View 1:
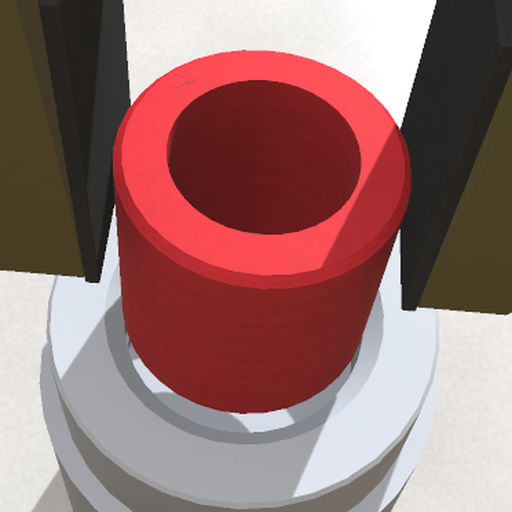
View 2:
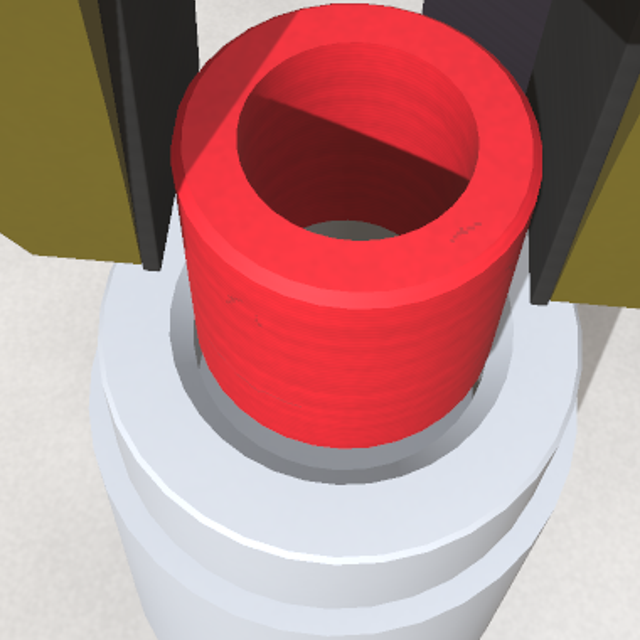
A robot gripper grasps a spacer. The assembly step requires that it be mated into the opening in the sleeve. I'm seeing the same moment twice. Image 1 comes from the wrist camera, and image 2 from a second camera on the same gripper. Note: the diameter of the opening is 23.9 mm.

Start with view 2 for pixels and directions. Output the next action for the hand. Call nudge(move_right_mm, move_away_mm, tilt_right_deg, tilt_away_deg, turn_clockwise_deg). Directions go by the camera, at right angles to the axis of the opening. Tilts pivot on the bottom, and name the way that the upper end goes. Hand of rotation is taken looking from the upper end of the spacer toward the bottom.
nudge(-0.1, 0.0, 1, 1, 0)

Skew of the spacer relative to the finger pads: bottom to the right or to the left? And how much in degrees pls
right, 1 degree
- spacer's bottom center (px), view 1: (245, 298)
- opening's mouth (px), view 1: (245, 308)
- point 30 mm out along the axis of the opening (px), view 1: (264, 114)
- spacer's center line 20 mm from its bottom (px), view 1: (261, 173)
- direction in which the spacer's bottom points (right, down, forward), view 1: [-0.08, 0.60, 0.79]
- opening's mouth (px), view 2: (342, 316)
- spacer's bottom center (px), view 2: (345, 303)
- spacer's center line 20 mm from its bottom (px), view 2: (356, 160)
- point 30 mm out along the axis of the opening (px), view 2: (368, 79)
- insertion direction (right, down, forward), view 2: [-0.06, 0.60, 0.80]
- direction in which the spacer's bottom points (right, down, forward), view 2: [-0.04, 0.58, 0.81]
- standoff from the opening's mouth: 2.1 mm
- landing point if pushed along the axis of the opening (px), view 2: (344, 316)
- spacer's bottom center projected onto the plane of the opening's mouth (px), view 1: (243, 308)
